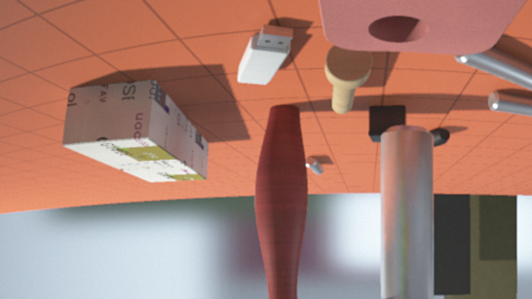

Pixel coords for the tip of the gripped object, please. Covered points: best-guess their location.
(407, 129)

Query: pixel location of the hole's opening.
(398, 29)

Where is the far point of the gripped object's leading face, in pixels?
(407, 134)

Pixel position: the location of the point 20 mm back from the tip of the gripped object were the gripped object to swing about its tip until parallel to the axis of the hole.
(407, 218)

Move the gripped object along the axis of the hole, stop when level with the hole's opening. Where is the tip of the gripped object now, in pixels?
(408, 36)

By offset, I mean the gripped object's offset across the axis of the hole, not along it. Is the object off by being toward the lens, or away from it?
Away from the lens, 4 mm.

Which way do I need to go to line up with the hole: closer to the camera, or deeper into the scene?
Closer to the camera.
